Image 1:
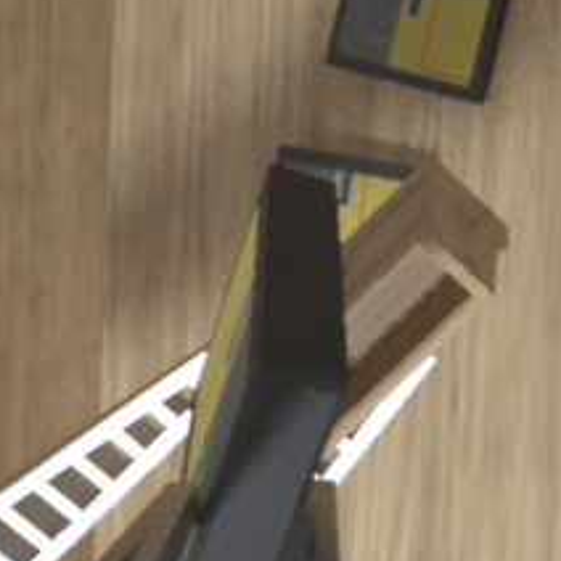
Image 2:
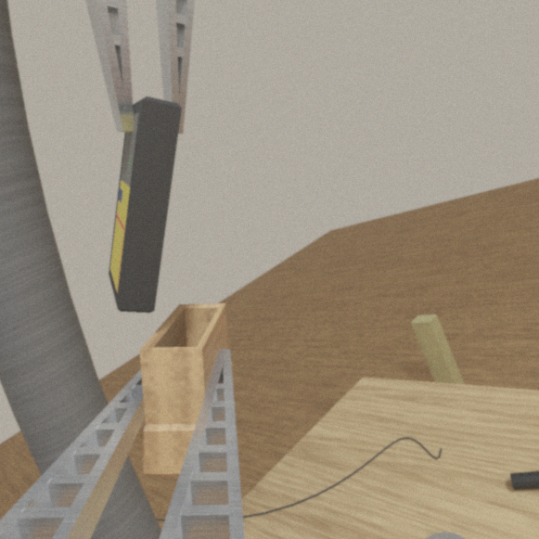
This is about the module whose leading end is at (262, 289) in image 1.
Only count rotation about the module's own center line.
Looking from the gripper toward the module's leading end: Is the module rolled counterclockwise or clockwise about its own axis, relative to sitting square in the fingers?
Clockwise
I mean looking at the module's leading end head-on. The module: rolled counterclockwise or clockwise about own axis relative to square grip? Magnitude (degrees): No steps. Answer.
23° counterclockwise
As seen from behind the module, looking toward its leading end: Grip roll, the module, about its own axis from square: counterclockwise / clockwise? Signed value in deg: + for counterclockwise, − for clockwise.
-23
